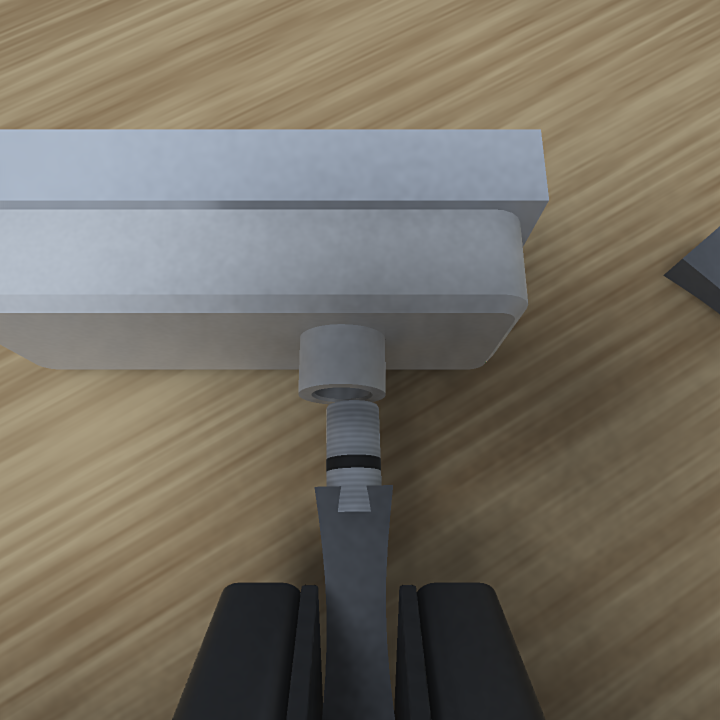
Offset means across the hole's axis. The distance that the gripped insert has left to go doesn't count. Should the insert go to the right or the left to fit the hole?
It should go to the left.
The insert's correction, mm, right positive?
-1.4 mm
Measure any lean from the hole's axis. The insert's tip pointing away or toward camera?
away
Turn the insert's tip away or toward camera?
toward
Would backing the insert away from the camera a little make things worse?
Yes
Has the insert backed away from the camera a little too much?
Yes
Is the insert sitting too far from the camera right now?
Yes
